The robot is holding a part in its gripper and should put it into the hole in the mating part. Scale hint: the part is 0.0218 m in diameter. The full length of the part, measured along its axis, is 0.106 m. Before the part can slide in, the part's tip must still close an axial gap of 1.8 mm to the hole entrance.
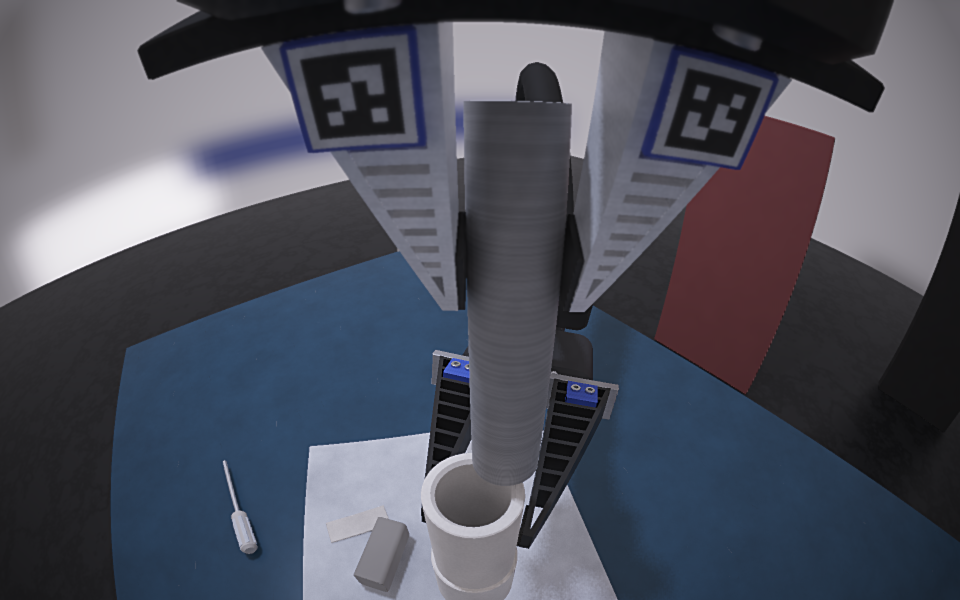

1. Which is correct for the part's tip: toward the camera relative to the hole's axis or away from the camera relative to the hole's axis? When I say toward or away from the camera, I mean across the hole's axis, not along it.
away
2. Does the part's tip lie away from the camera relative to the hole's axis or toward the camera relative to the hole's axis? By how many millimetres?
12 mm away
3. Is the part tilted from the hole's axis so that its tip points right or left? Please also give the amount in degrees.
1° right
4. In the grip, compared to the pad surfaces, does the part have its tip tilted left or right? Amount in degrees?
1° right
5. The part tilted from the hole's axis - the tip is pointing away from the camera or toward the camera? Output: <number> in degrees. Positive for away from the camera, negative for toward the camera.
-1
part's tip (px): [505, 459]
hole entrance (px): [473, 492]
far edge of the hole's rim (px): [475, 461]
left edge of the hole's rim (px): [434, 489]
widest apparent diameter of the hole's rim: 77 px
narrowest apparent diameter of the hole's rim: 63 px
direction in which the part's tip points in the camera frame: [0.01, 0.87, 0.48]
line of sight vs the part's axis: 38°
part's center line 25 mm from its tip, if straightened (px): [509, 408]
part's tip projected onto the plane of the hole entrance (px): [504, 462]
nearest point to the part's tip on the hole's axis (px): [473, 489]
